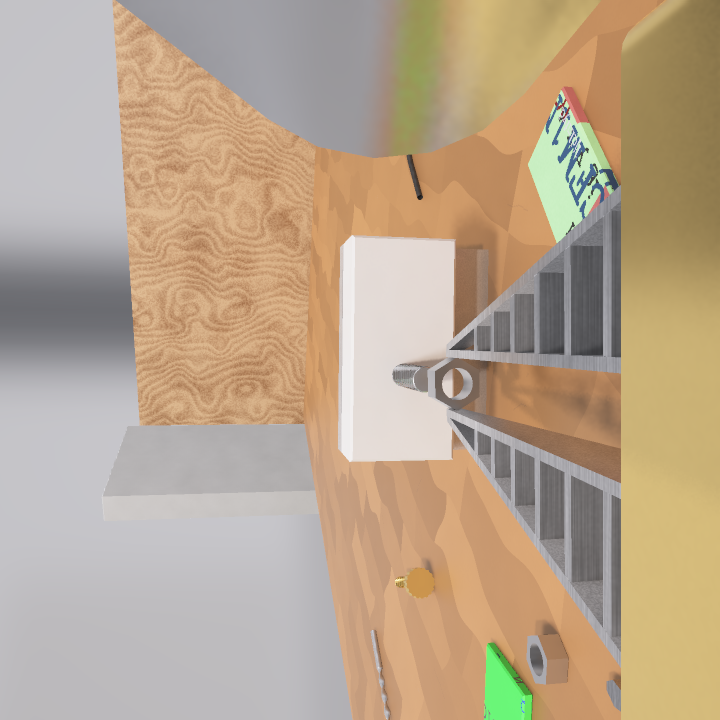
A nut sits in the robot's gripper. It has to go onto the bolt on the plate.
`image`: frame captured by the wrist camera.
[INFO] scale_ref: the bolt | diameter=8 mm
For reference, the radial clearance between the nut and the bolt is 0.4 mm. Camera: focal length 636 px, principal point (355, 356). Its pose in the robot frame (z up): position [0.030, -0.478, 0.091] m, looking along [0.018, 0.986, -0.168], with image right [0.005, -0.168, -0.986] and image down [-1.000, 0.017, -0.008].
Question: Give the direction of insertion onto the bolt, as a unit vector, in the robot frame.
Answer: [0.04, 1.00, 0.00]
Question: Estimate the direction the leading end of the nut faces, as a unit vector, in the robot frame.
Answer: [0.04, 1.00, 0.03]
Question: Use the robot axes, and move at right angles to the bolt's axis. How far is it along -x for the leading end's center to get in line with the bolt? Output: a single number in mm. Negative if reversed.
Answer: -0.2
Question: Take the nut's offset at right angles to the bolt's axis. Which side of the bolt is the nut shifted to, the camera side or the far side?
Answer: The far side, 4.0 mm.
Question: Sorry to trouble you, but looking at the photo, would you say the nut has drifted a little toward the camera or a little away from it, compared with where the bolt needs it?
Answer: away
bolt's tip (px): (425, 379)
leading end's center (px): (448, 382)
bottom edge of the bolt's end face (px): (423, 392)
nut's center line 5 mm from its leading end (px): (455, 383)
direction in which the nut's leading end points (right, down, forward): [-0.20, -0.02, 0.98]
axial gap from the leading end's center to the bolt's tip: 10.1 mm
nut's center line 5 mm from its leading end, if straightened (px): (454, 383)
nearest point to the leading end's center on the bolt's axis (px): (435, 381)
